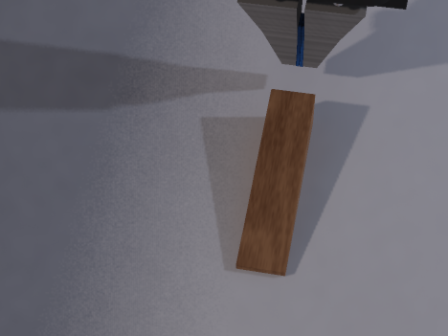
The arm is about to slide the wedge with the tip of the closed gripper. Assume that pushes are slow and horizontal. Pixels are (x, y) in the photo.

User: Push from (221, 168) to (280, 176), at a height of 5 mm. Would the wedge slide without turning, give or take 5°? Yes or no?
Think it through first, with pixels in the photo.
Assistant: In the photo, it goes mostly right.
The center of mass is at (281, 162).
The push's line passes below the center of mass.
Pushing right, below the center of mass, turns it counterclockwise.
Answer: No
